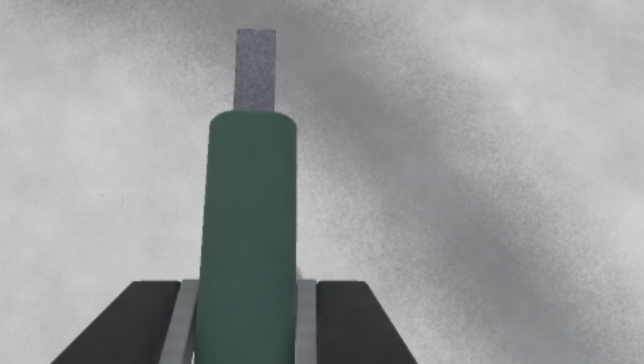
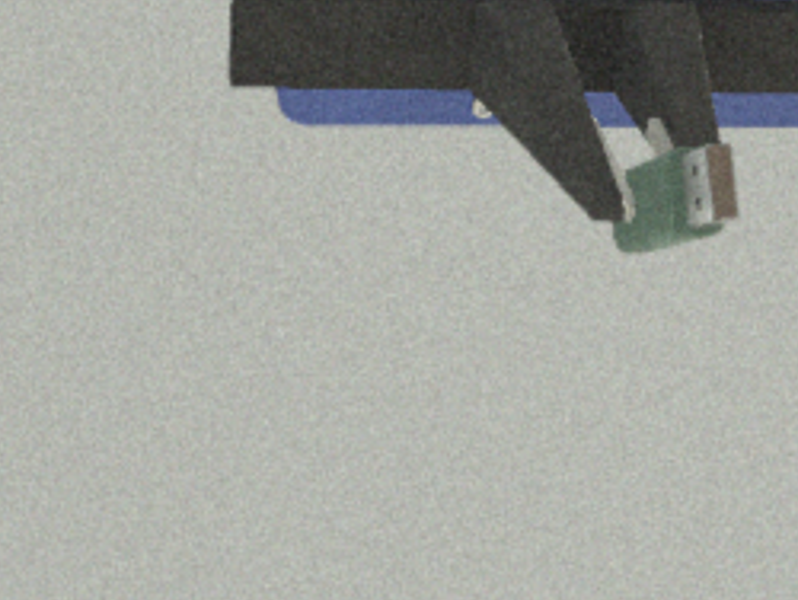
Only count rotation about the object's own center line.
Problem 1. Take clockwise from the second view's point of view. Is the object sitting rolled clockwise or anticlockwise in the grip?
Anticlockwise
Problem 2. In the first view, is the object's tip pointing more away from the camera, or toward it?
Away
